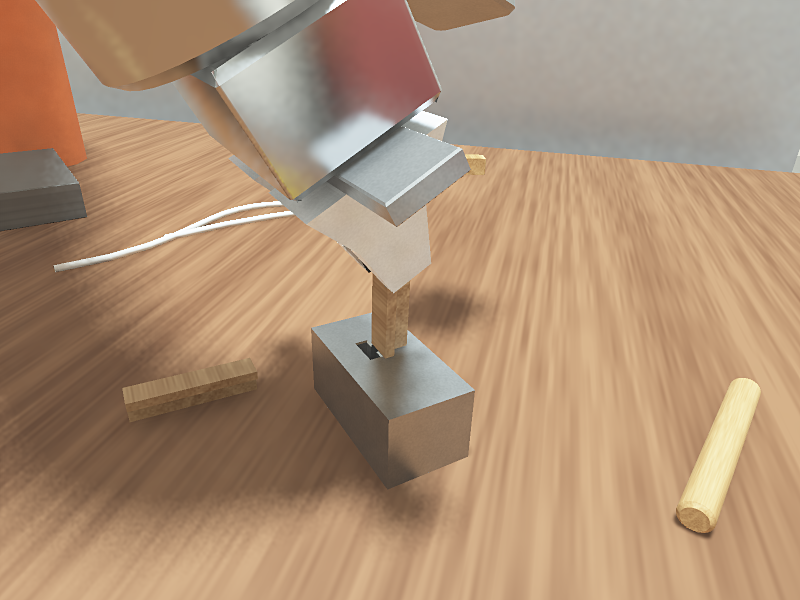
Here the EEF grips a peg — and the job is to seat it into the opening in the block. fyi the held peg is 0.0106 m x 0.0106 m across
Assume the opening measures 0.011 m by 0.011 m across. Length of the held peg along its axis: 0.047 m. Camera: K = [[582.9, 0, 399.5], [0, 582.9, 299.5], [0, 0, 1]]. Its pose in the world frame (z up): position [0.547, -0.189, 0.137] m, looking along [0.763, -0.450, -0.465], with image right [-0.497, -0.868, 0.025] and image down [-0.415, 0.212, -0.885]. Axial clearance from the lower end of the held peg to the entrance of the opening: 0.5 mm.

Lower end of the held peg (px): [391, 346]
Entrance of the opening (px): [377, 347]
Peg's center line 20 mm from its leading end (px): [393, 298]
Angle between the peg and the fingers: 29 degrees
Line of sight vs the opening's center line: 58 degrees
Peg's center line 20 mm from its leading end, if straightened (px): [392, 296]
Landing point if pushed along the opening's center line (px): [391, 347]
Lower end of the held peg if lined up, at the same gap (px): [377, 346]
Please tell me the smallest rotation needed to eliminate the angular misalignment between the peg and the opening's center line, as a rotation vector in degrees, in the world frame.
[1, 3, 0]
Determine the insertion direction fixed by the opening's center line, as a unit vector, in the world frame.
[0.00, 0.00, -1.00]
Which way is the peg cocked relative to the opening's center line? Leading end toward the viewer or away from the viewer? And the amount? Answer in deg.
Away, 3 degrees
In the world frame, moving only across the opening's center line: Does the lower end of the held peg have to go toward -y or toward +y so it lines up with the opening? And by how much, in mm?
+y, 4 mm
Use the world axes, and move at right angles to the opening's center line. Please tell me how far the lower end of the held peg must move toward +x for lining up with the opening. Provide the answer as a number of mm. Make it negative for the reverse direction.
3
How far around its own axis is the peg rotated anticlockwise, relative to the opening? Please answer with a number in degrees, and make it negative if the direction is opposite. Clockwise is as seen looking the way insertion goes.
0
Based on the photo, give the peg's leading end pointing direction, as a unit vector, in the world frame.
[0.05, -0.01, -1.00]
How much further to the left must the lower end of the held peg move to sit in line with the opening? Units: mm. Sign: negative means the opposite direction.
5
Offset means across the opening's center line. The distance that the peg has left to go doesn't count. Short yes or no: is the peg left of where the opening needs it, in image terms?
No
